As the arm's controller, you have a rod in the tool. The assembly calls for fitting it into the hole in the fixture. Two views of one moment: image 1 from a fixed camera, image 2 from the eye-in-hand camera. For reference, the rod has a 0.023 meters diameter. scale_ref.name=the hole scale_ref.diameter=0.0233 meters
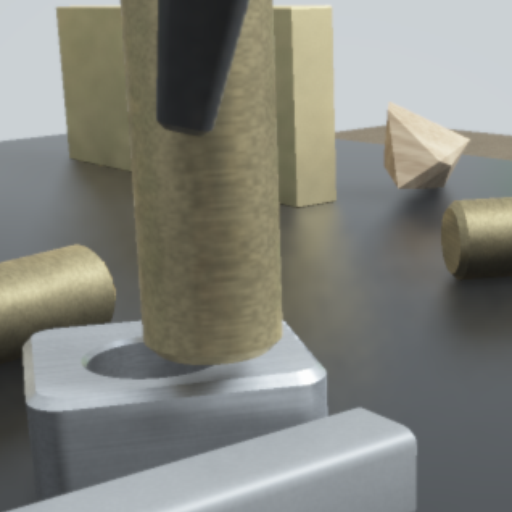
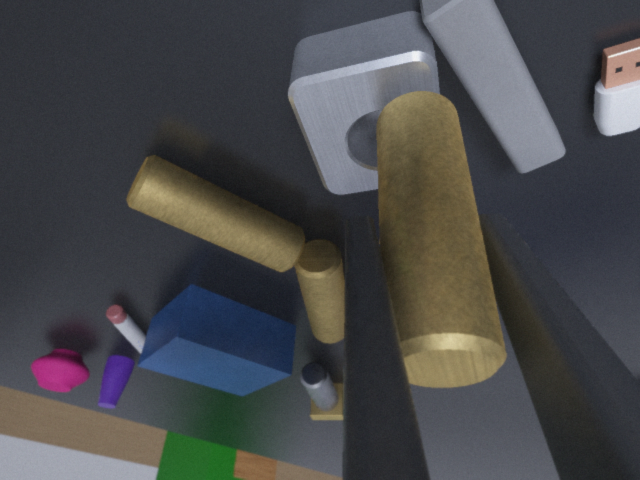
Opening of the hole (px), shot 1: [154, 355]
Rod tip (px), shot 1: [213, 347]
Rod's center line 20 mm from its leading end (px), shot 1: [208, 228]
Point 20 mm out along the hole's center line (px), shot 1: [146, 242]
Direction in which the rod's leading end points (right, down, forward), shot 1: [0.02, 0.95, 0.31]
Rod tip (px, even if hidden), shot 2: [416, 121]
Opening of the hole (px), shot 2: [384, 142]
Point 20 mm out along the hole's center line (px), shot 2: [386, 188]
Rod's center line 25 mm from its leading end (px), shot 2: [423, 183]
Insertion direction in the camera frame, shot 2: [0.05, -0.80, 0.60]
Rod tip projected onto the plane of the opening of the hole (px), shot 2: [415, 113]
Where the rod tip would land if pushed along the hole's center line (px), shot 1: [215, 369]
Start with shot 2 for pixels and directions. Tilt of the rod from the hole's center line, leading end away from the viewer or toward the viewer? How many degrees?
0.4° away
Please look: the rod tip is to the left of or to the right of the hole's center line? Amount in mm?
10 mm right
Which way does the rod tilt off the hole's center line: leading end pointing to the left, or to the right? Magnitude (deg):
0.1° right
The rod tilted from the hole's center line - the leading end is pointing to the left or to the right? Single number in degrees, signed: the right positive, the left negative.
0.1
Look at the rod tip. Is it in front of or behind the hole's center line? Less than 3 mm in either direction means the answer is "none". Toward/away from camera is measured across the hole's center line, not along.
In front
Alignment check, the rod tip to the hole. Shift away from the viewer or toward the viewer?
Away
